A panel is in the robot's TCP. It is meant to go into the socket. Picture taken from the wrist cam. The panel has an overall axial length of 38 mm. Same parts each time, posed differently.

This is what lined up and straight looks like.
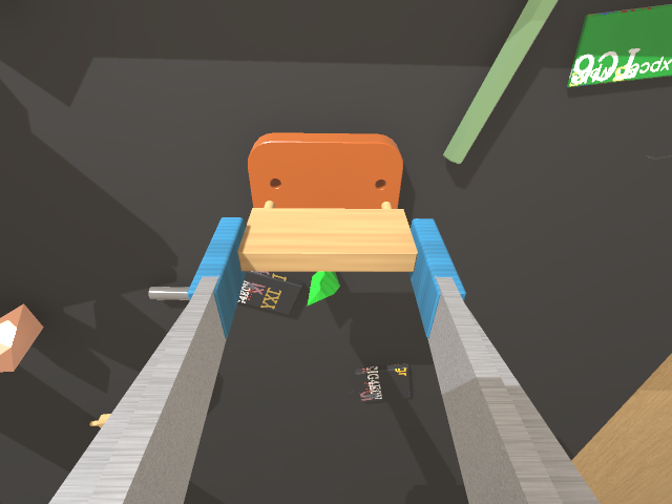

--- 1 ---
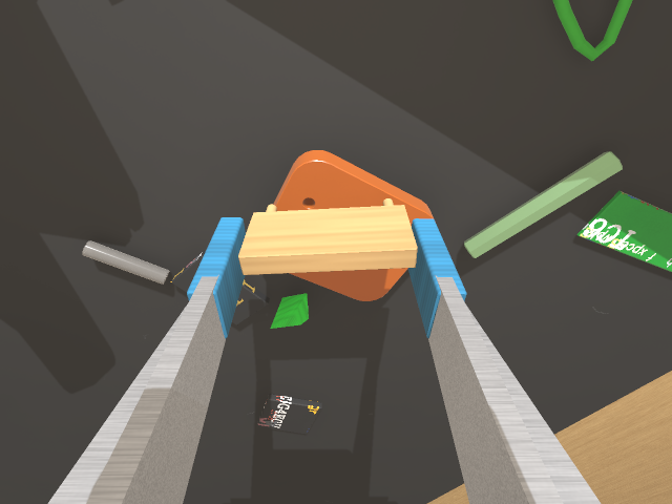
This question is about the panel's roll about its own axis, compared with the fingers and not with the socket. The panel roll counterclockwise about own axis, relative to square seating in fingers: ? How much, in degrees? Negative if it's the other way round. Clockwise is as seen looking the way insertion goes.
+4

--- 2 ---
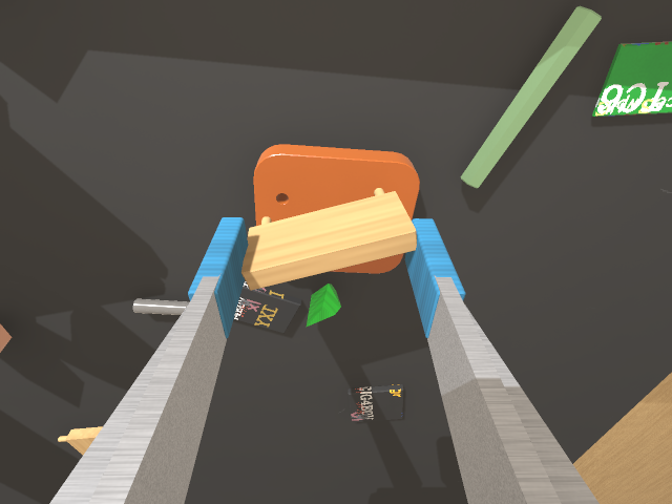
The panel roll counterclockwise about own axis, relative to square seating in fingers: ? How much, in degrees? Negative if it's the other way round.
+14

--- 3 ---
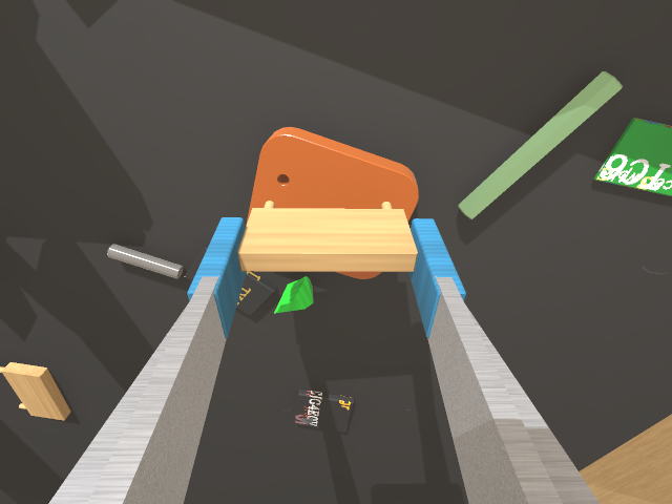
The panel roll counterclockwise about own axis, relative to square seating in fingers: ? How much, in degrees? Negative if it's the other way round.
0

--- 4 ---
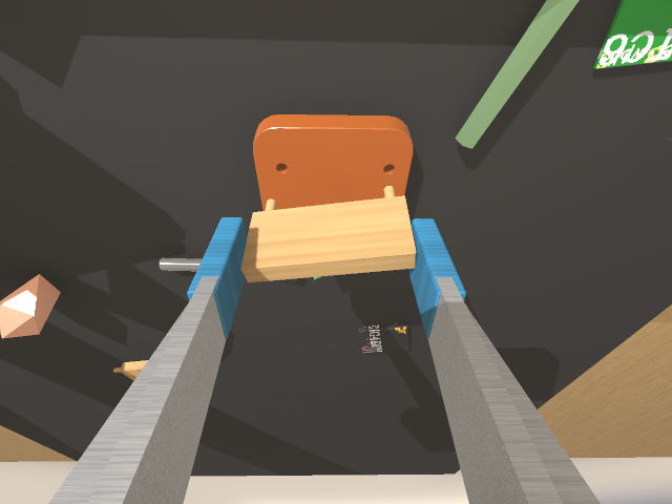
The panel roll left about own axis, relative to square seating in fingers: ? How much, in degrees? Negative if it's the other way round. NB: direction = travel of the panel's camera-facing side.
+9

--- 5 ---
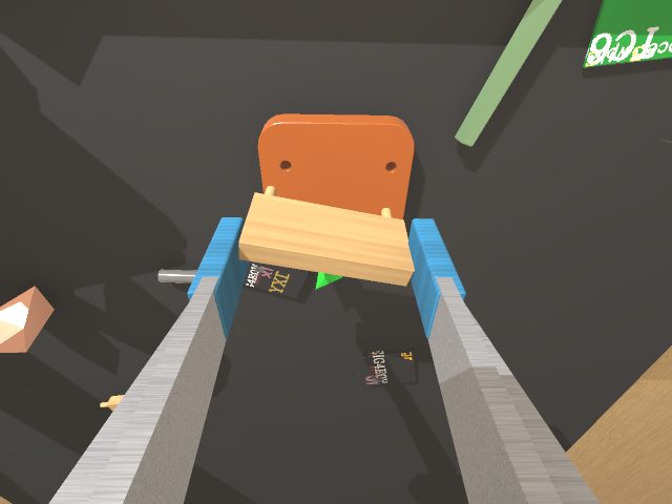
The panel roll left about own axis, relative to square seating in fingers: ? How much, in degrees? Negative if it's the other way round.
-11

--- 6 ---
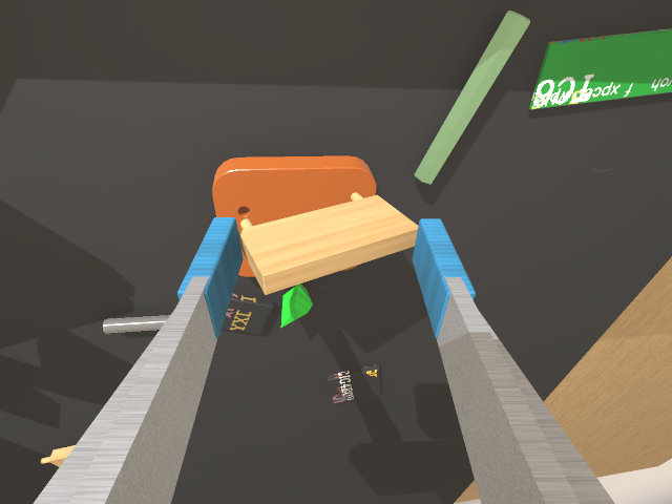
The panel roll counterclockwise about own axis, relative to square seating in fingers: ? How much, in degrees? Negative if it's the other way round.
+1

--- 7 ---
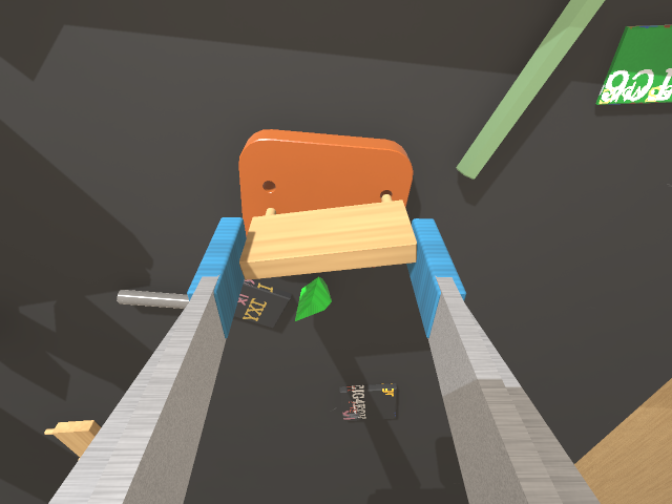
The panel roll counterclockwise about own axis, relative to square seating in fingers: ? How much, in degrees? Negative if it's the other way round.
+8
